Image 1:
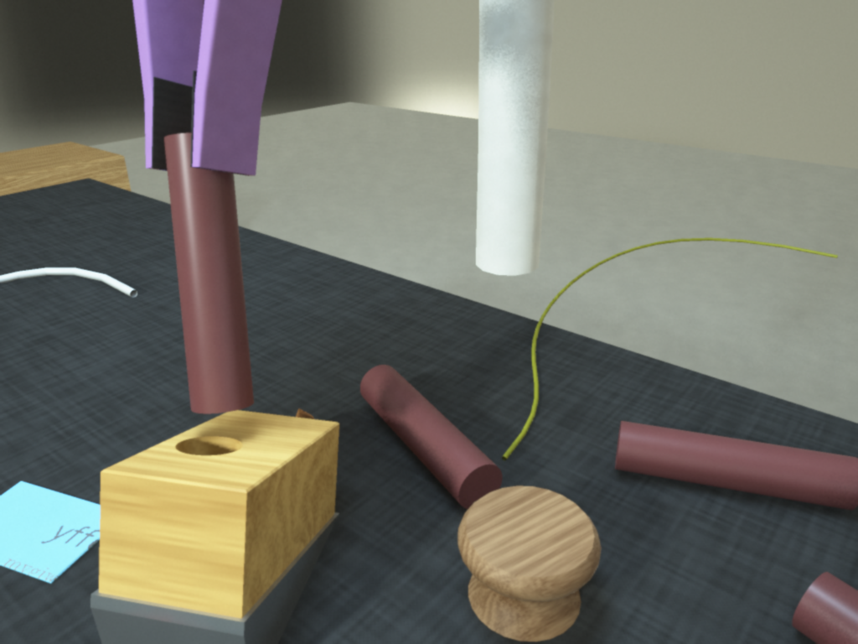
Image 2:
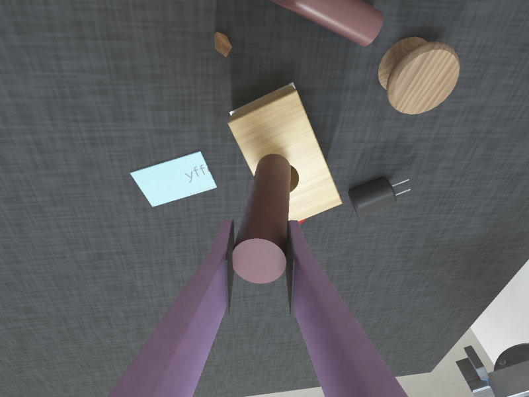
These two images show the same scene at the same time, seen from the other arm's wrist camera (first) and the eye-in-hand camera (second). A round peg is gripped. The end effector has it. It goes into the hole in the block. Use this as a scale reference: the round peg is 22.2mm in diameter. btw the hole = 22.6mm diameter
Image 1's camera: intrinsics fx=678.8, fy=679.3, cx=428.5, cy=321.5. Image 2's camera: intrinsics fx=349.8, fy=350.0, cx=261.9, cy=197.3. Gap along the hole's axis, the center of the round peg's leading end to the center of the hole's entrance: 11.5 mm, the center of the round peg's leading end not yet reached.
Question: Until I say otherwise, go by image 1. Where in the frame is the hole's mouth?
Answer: (209, 445)
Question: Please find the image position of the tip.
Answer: (222, 405)
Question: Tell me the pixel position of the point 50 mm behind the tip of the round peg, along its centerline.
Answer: (210, 269)
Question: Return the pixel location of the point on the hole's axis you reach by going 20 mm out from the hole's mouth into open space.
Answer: (211, 389)
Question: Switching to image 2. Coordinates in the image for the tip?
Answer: (273, 170)
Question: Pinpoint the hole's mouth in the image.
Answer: (282, 179)
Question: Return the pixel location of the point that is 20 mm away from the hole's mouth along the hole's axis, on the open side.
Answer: (284, 189)
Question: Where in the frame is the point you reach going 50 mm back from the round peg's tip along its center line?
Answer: (267, 206)
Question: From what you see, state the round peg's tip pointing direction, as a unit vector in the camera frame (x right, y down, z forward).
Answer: [0.09, -0.45, 0.89]
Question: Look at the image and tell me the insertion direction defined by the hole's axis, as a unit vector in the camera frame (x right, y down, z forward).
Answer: [0.00, -0.38, 0.92]
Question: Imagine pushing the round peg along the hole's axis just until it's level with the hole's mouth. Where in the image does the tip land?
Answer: (273, 164)
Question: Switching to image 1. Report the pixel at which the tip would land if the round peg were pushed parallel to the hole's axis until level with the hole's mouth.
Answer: (221, 436)
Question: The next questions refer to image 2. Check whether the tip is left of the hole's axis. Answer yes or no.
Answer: yes
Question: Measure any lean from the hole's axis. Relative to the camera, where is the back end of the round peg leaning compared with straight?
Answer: Away from the camera
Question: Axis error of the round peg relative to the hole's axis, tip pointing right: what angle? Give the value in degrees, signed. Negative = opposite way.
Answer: 6.0
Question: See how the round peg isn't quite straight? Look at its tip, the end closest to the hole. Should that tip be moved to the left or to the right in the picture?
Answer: Left
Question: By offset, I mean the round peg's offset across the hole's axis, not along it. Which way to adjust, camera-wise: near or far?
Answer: Far.
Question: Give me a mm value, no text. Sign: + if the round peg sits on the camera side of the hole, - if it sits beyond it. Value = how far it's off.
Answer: 11.0
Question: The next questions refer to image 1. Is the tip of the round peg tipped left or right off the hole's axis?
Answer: right
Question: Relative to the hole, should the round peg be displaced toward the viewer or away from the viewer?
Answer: Toward the viewer
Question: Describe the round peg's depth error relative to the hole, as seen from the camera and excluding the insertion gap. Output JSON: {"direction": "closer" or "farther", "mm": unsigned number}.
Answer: {"direction": "farther", "mm": 11.3}
